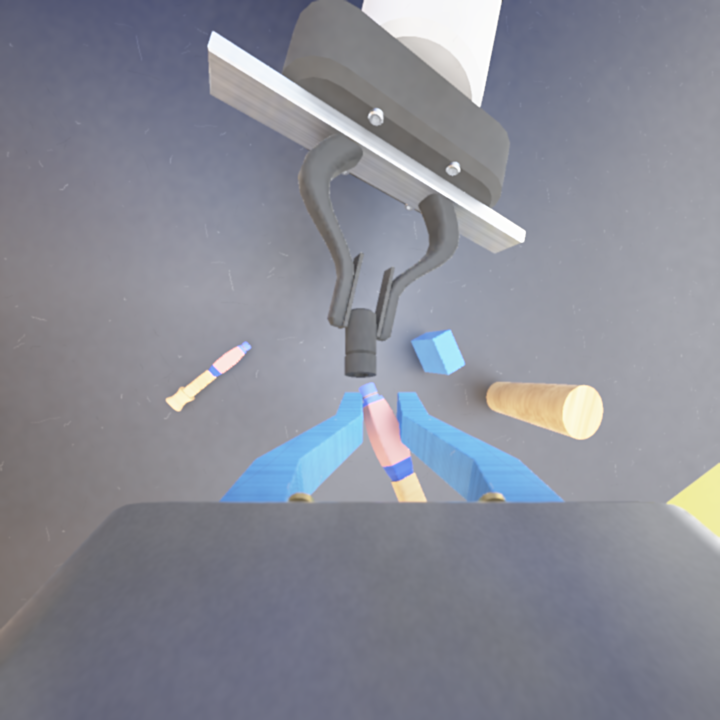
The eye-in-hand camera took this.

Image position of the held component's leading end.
(365, 385)
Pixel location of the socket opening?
(360, 374)
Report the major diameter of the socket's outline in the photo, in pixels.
17 px
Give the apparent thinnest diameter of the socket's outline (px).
3 px
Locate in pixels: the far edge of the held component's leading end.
(365, 387)
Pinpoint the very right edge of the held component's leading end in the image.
(373, 382)
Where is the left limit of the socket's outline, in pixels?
(351, 374)
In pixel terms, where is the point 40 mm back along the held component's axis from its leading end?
(408, 489)
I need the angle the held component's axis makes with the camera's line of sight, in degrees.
82 degrees
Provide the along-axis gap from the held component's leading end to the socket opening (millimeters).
3 mm
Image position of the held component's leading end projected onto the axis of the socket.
(360, 383)
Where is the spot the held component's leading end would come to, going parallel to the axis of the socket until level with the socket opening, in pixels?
(365, 378)
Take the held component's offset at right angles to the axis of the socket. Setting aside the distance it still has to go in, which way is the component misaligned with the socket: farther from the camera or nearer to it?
Farther
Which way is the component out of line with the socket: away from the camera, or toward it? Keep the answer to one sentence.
It is out of line away from the camera.
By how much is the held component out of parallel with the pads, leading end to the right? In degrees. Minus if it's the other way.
-22
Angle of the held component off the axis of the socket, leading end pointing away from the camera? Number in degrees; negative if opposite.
-1
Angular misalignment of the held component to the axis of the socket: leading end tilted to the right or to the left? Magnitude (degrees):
left, 22 degrees
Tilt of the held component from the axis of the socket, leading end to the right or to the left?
left
